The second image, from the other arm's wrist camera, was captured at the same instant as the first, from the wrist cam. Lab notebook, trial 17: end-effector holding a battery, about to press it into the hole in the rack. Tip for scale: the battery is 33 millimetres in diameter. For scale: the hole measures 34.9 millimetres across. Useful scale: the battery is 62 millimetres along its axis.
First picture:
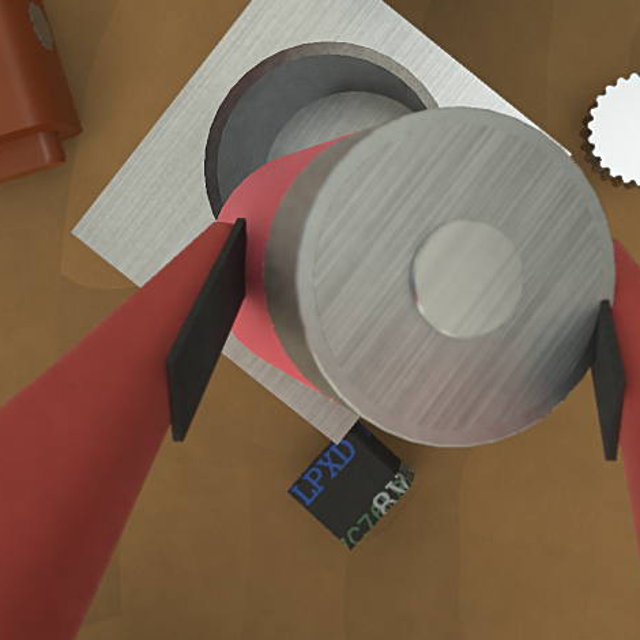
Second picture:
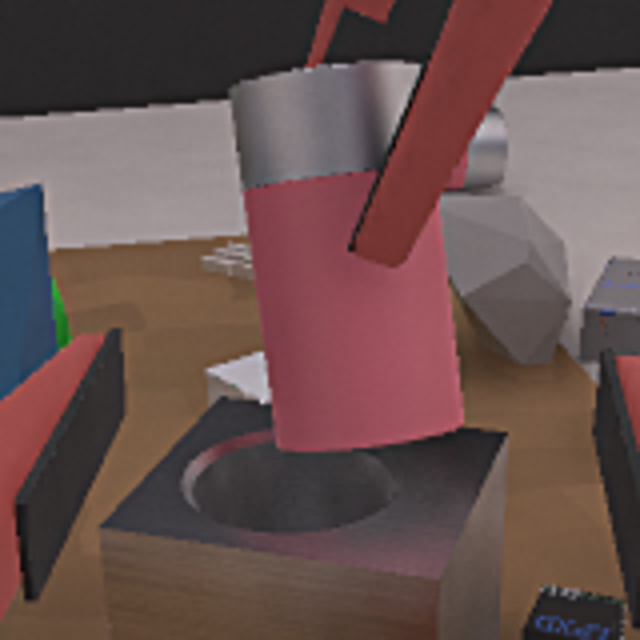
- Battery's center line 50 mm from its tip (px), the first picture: (429, 274)
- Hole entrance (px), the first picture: (329, 168)
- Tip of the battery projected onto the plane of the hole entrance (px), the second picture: (371, 463)
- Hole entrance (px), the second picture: (293, 477)
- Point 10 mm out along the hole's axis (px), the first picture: (320, 163)
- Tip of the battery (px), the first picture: (321, 263)
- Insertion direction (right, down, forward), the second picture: [-0.01, 0.89, 0.46]
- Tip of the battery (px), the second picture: (370, 435)

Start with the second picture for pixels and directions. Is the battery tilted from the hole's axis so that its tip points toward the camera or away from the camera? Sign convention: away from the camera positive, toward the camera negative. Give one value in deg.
-19

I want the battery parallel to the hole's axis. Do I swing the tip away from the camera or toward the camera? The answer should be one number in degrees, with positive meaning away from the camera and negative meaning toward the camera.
19
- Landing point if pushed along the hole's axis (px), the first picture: (326, 262)

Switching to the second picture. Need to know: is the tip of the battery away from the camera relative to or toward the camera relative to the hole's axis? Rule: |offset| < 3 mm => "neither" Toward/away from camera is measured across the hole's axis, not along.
Away

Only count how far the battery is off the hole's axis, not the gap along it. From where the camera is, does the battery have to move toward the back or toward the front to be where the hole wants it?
front
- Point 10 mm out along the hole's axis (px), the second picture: (291, 425)

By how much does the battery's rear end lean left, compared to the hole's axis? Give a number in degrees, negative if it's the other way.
6

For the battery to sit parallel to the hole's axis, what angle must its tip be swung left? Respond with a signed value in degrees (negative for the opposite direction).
6
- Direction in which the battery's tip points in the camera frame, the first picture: [-0.33, -0.07, 0.94]
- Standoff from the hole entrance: 5.6 mm
